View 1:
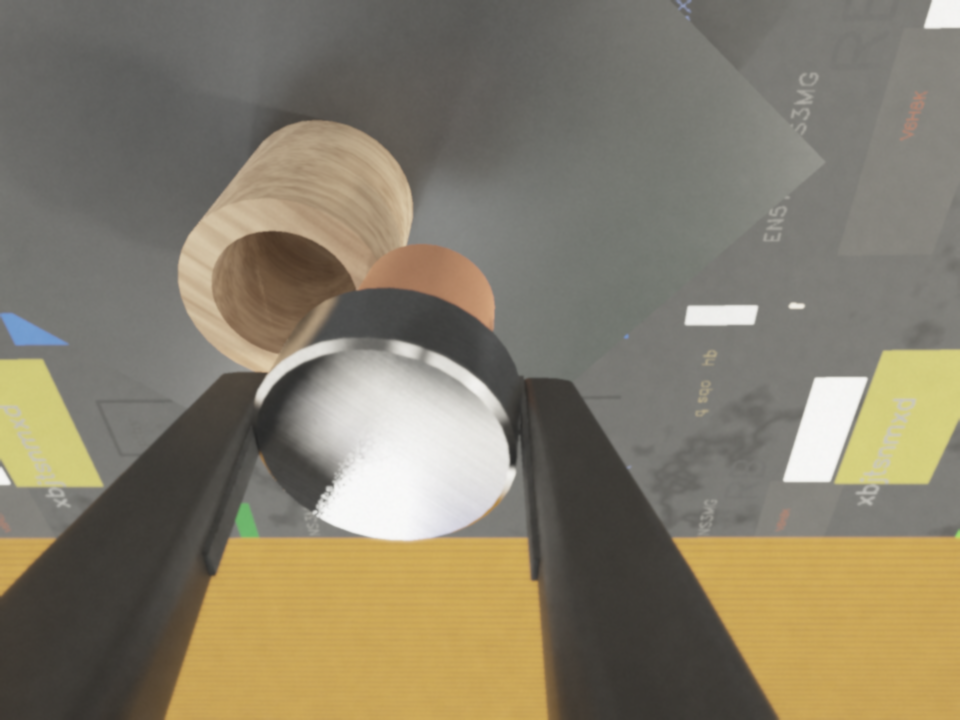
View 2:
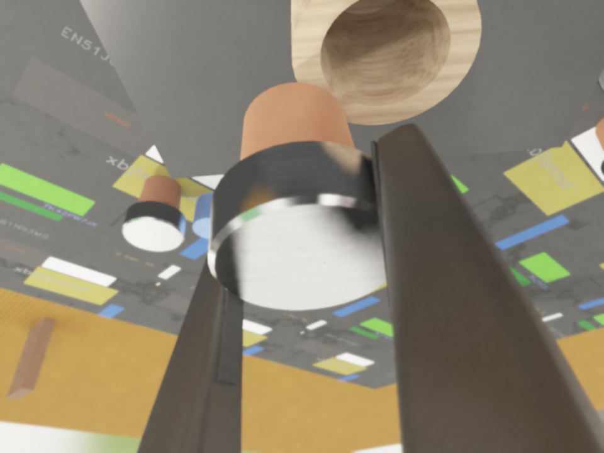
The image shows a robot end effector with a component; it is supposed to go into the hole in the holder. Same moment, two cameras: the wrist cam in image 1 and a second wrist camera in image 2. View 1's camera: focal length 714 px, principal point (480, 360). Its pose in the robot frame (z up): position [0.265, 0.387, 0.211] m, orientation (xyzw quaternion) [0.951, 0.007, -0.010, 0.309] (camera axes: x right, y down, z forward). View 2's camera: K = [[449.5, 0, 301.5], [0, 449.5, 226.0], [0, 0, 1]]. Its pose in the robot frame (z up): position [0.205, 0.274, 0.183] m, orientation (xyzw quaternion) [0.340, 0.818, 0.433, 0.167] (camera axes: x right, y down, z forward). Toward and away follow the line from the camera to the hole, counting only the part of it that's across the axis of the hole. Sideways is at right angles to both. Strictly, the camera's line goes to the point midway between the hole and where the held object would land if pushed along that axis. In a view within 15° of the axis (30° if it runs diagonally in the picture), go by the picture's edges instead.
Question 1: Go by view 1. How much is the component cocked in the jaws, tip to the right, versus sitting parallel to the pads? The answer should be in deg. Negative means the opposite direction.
6.1
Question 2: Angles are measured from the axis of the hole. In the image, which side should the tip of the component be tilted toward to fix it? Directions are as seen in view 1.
Left
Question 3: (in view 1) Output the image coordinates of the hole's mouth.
(285, 297)
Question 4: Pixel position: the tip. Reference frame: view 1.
(428, 304)
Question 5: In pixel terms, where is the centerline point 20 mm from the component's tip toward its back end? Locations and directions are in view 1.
(406, 374)
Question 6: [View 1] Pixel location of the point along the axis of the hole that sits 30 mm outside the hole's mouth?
(232, 410)
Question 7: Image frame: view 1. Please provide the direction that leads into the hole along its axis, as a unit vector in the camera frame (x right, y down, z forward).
[0.02, -0.59, 0.81]
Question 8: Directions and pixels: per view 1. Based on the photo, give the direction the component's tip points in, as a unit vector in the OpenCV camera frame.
[0.10, -0.58, 0.81]
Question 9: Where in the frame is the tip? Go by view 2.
(294, 126)
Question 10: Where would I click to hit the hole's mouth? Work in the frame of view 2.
(384, 55)
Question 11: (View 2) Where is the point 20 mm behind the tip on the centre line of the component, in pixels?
(301, 192)
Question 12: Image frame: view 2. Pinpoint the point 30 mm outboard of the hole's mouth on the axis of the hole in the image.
(408, 170)
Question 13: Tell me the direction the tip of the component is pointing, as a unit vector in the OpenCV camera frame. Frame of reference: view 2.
[-0.08, -0.79, 0.61]
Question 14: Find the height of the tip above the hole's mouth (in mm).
1.0 mm
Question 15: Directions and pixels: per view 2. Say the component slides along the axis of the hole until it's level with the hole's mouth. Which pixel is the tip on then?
(294, 122)
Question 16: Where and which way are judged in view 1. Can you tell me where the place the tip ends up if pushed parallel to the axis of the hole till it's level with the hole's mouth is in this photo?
(428, 301)
